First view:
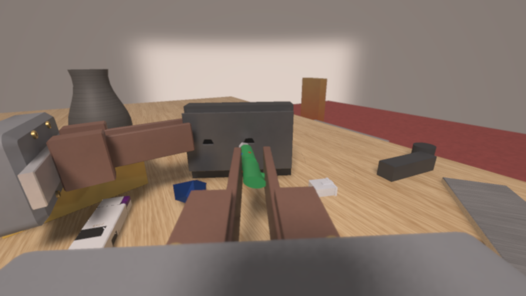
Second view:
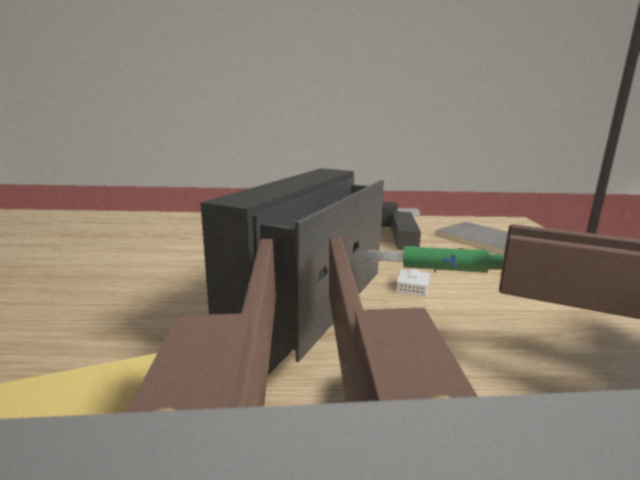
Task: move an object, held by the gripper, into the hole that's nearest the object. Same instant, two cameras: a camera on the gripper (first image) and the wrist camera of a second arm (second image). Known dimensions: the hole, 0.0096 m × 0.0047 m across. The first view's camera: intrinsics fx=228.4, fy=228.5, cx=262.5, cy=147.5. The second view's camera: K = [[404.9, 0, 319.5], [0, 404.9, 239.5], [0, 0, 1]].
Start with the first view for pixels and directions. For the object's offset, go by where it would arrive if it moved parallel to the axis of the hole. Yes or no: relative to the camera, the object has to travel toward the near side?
Yes

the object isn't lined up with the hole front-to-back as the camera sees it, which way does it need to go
forward, toward the camera

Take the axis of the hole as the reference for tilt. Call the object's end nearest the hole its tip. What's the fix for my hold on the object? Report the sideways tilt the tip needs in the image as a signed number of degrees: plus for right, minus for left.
5°

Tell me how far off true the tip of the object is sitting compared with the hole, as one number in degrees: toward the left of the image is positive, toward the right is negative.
5°

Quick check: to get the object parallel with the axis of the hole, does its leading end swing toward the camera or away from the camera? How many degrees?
toward, 5°

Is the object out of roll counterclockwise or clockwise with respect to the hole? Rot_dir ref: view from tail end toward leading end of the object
clockwise
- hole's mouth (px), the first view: (249, 141)
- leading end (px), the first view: (244, 145)
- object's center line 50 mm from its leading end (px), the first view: (249, 163)
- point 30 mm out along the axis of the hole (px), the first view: (248, 153)
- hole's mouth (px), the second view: (355, 247)
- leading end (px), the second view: (367, 254)
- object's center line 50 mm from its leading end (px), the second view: (485, 261)
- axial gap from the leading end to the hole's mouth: 7.1 mm
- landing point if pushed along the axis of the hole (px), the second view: (352, 252)
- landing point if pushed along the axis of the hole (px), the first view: (244, 142)

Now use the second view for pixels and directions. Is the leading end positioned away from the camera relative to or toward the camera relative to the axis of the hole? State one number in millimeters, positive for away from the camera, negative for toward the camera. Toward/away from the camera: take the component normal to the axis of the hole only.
-3.3
